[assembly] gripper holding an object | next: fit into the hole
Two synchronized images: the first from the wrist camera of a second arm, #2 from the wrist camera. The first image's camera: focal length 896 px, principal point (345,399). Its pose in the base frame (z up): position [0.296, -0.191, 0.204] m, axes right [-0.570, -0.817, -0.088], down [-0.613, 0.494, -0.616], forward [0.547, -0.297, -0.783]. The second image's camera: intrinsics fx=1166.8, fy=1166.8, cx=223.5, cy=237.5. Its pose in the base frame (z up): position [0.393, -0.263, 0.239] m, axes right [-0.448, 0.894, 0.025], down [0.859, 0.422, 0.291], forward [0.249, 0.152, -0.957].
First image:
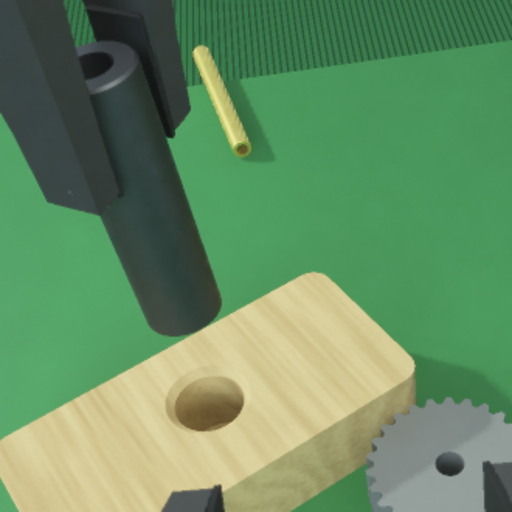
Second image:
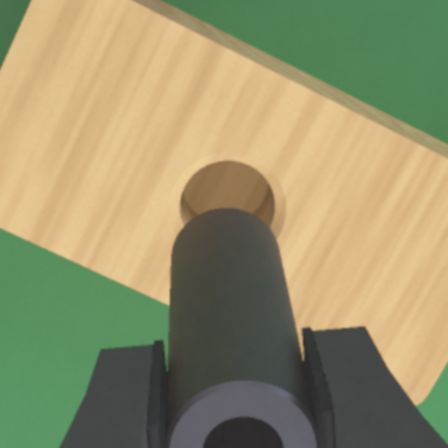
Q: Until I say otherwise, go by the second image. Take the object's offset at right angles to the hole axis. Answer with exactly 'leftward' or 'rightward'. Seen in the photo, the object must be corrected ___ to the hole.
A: rightward
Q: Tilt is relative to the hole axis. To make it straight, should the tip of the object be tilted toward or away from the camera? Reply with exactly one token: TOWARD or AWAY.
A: AWAY
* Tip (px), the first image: (183,308)
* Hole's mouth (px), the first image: (207,398)
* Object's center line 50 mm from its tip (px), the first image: (110,120)
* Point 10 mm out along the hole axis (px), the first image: (199,373)
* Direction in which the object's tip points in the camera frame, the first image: [0.14, 0.63, 0.76]
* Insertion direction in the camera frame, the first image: [0.09, 0.62, 0.78]
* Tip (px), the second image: (225,259)
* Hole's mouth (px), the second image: (227,209)
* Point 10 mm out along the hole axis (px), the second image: (229,224)
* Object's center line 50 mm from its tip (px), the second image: (238,405)
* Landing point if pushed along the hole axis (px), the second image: (221,206)
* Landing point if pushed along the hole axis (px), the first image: (212,395)
